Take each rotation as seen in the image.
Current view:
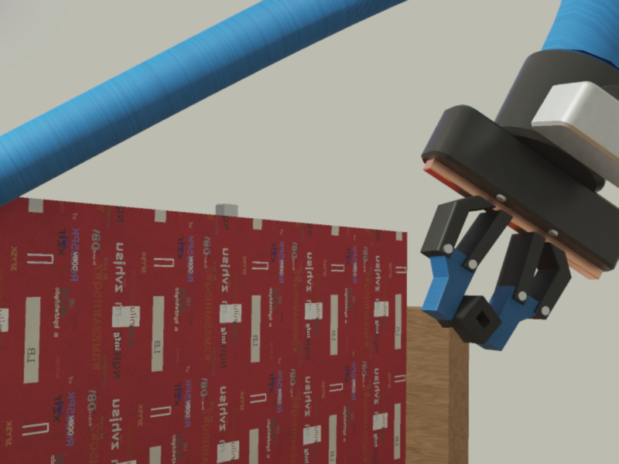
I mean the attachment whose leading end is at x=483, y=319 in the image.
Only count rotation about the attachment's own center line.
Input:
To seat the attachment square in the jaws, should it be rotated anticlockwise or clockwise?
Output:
anticlockwise
